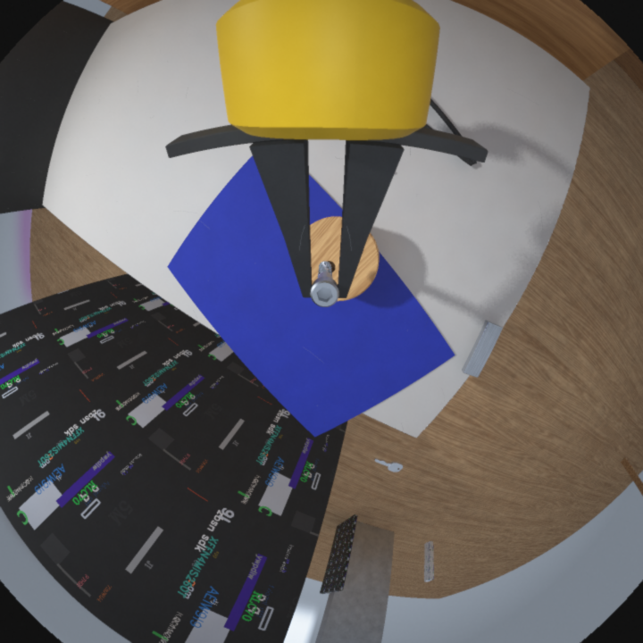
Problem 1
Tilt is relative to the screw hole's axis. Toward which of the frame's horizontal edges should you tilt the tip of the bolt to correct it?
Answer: Toward the bottom edge

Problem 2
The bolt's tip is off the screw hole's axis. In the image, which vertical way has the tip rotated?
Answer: Up

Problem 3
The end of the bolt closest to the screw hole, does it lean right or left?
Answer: It leans left.

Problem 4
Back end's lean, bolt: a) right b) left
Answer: a

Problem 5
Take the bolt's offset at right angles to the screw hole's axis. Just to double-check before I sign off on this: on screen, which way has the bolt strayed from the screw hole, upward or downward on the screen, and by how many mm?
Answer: Upward, 3.8 mm

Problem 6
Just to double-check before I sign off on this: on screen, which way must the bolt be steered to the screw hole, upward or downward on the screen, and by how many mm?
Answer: Downward, 3.8 mm

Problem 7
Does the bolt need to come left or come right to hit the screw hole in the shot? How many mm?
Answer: Left, 3.3 mm

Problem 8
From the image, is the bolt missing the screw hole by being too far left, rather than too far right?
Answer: No

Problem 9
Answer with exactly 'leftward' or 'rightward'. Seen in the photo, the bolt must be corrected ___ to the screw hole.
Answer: leftward
